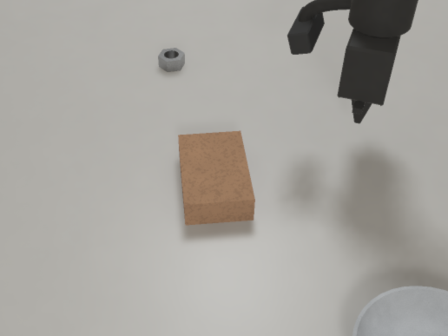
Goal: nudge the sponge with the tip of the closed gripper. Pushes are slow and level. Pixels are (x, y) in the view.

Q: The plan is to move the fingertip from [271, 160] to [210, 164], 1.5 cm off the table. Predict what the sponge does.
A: It slides, and turns counterclockwise by about 30° (seen from above).
